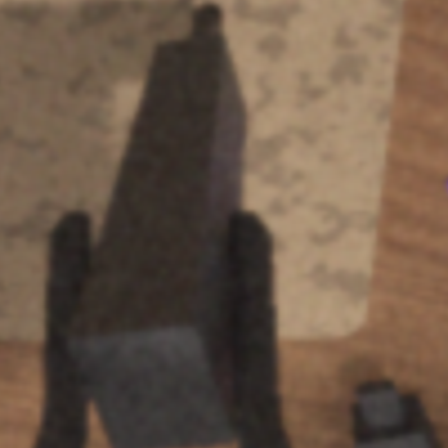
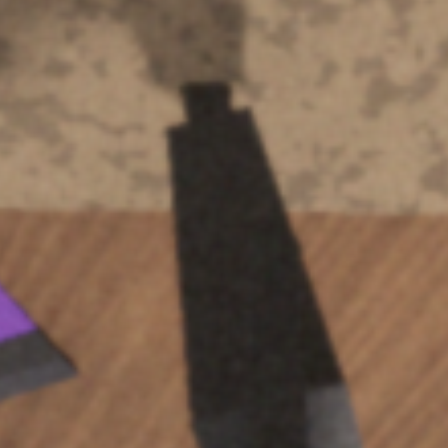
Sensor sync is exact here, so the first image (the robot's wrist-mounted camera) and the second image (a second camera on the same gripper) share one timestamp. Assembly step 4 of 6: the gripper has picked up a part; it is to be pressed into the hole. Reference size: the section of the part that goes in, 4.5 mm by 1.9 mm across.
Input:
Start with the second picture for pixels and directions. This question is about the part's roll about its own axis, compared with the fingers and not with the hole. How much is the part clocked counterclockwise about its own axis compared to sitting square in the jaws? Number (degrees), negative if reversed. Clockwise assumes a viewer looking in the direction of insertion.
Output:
15

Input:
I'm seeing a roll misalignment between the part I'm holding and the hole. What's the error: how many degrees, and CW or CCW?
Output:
15° CCW

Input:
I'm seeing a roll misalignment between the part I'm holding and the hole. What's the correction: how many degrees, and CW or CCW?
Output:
15° CW

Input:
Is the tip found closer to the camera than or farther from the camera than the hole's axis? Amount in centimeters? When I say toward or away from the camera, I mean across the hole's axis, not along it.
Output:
0.00 cm

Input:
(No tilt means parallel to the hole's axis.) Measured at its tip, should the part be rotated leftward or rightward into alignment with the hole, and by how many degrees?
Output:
Rightward, 6°

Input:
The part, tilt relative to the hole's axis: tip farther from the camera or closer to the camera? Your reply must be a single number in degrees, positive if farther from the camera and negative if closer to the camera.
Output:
6
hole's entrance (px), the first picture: [208, 25]
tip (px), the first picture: [208, 31]
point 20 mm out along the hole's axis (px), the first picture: [214, 204]
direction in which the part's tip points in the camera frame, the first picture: [0.07, -0.72, 0.69]
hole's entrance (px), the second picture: [205, 92]
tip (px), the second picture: [205, 97]
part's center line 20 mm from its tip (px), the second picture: [238, 251]
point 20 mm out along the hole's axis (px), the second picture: [215, 265]
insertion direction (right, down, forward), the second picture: [-0.10, -0.82, 0.57]
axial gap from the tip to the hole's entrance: 0.07 cm
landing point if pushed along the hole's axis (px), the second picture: [205, 92]
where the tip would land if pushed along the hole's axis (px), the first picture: [208, 25]

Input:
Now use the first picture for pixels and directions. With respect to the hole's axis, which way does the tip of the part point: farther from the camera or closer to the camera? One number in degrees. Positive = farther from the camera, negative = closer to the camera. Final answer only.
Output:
5
